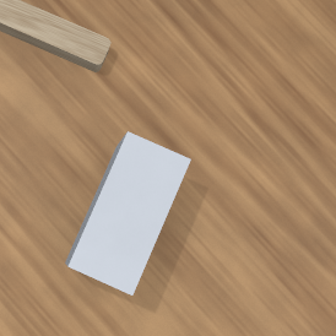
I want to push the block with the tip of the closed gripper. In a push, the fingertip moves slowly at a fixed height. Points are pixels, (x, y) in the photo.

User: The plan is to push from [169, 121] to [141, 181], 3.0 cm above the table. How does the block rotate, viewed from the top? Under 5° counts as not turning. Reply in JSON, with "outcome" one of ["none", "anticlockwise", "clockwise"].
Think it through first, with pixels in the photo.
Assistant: In the photo, it goes mostly down.
The center of mass is at [123, 214].
The push's line passes through the center of mass.
Pushing down, through the center of mass, slides it with almost no turn.
Answer: {"outcome": "none"}
